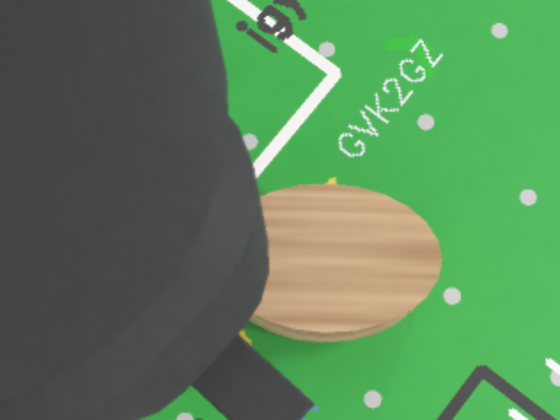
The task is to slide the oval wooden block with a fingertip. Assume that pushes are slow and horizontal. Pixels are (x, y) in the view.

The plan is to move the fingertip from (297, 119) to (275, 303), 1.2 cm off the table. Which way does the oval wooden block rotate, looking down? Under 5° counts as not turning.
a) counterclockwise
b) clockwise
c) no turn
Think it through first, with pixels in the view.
In the view, it goes mostly down.
The center of mass is at (324, 267).
The push's line passes left of the center of mass.
Pushing down, left of the center of mass, turns it counterclockwise.
Answer: a
